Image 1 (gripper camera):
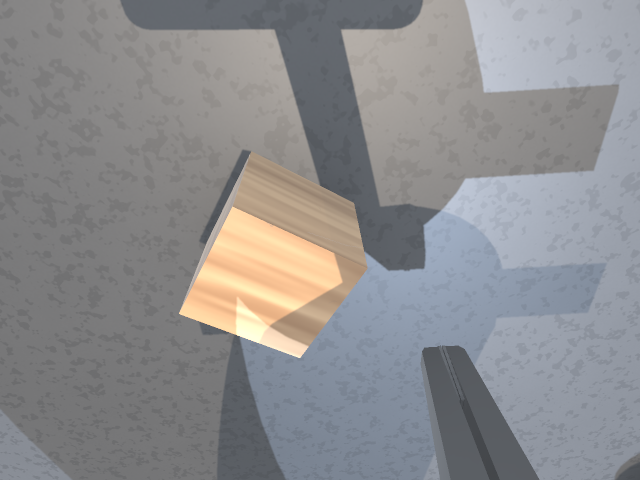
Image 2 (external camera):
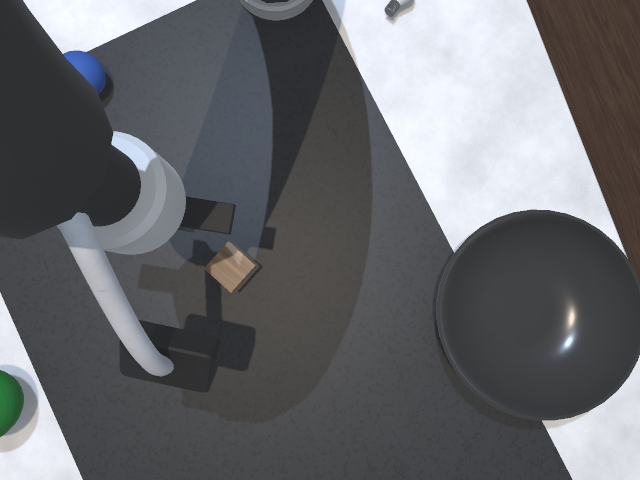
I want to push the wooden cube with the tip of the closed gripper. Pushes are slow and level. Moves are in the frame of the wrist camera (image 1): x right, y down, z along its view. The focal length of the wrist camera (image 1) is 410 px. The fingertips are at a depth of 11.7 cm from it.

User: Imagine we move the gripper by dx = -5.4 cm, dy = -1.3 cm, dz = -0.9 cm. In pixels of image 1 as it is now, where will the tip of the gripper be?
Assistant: [247, 312]

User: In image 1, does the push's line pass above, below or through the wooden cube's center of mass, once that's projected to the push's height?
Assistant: Below it

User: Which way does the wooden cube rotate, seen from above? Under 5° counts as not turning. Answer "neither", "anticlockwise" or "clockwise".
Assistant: clockwise

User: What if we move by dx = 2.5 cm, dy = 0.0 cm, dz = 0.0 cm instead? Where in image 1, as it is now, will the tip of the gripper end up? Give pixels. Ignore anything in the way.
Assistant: [526, 351]

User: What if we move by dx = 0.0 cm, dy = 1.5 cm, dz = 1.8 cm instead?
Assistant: [424, 381]

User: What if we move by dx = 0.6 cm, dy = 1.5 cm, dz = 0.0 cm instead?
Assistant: [460, 402]

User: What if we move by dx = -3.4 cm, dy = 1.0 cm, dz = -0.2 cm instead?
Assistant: [322, 388]
